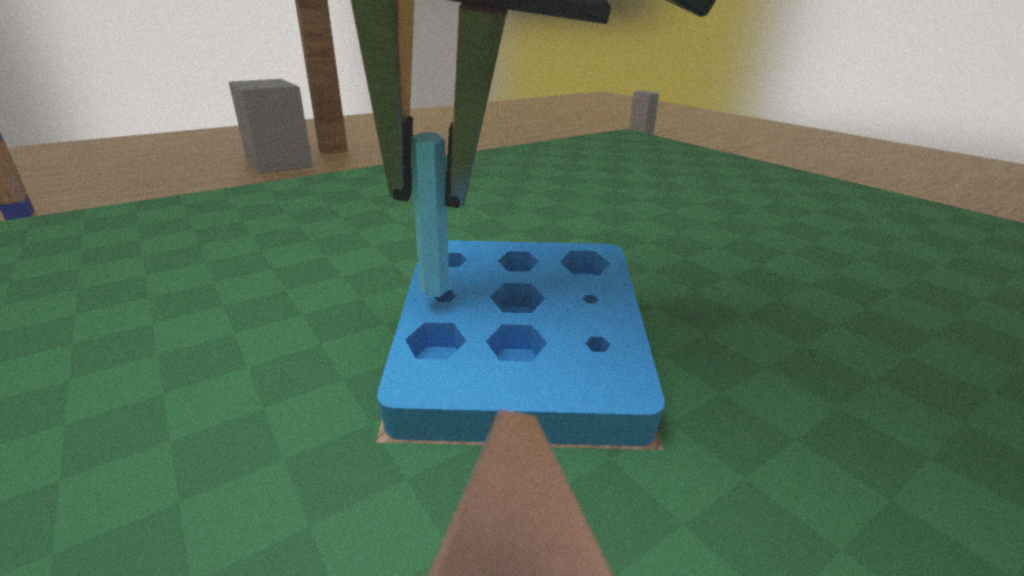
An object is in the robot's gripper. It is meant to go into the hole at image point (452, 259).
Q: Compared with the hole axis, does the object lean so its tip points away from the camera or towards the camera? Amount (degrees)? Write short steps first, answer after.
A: If it were straight, the object would be seen about 53° from end-on
It's seen about 54° from end-on
Its back end leans 54 - 53 = 1° away from the camera, so its tip points towards the camera
So: towards, 1 degree
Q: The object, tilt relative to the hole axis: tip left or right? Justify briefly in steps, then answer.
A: Tip at (434, 290)
50 mm back along its center line: (430, 198)
If it were straight, that would be at (425, 199)
The difference has a component of 4.7 px right
At about 2.29 px/mm, that's 4.7 / 2.29 = 2.1 mm
Its back end leans asin(2.1 / 50) = 2° that way, so its tip points left
So: left
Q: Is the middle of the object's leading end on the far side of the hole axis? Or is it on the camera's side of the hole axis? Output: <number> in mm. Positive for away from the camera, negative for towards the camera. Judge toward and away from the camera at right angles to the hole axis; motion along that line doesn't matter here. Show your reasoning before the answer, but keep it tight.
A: Tip at (434, 290), hole at (452, 259)
Gap along the axis ≈ 11.1 mm
Pushed straight in, it lands at (436, 307)
Its miss has a component of 46.1 px towards the camera
Scale that way ≈ 1.08 px/mm
Offset = 46.1 / 1.08 = 42.7 mm
So: -42.7
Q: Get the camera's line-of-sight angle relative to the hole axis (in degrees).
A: 56 degrees
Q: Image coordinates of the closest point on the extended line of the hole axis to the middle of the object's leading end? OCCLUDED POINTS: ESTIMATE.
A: (451, 243)
